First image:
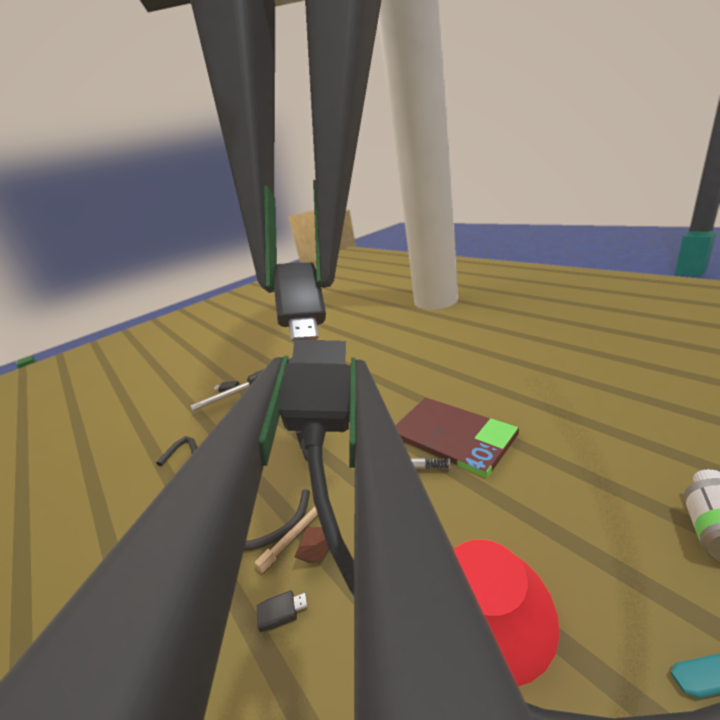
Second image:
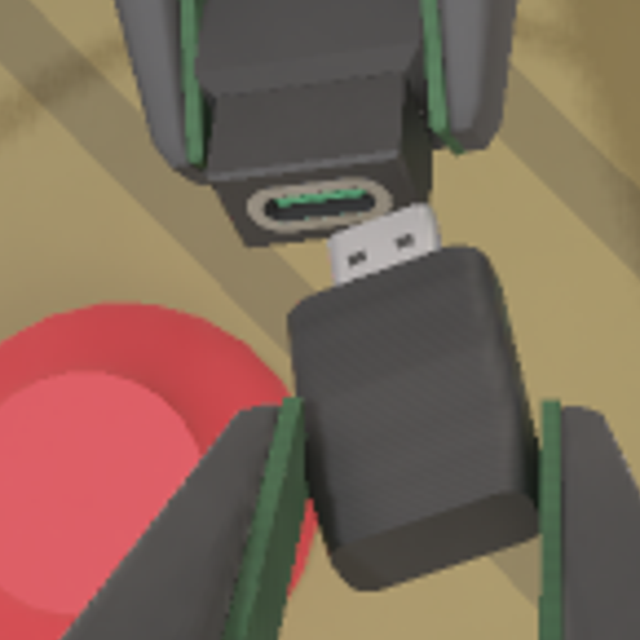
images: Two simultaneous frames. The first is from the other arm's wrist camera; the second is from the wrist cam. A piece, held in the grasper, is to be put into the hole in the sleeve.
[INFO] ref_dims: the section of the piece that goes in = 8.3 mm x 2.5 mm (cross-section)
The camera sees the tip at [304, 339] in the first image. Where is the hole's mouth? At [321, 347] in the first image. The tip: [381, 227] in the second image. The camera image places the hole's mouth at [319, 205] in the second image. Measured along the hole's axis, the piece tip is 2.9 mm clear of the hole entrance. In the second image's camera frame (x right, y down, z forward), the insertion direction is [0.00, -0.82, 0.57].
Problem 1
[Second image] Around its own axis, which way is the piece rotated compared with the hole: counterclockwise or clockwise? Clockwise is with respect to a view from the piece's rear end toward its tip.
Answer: counterclockwise
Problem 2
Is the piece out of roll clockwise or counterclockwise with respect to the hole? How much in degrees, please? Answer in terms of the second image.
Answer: 5.7° counterclockwise
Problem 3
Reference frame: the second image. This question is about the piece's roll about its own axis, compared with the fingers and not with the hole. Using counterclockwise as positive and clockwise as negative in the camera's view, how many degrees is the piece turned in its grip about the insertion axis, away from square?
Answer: +17.4°
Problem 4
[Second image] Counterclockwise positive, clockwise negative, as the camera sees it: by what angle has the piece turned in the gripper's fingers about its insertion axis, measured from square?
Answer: 17.4°
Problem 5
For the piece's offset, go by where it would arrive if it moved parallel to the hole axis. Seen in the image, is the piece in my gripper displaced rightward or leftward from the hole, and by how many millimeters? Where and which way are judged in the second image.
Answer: Rightward, 5 mm
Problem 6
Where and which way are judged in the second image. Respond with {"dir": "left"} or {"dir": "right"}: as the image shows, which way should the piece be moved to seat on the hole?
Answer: {"dir": "left"}
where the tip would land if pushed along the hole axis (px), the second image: [383, 196]
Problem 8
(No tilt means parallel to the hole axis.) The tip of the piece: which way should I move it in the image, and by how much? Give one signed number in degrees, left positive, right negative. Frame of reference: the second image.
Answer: -10.0°
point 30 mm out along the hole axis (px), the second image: [283, 569]
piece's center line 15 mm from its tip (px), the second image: [409, 387]
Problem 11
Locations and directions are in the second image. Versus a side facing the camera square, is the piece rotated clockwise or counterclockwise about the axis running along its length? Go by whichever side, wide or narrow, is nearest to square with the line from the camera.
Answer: counterclockwise
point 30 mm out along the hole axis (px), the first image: [326, 273]
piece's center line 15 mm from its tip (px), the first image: [299, 299]
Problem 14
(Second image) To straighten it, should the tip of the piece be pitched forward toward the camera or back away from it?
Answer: The tip should be pitched forward toward the camera.
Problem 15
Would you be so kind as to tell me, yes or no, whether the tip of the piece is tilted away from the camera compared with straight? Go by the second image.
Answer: Yes
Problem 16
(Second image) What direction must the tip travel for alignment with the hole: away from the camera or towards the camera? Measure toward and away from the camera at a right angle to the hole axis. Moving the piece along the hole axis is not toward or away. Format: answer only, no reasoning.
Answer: away
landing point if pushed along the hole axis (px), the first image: [304, 347]
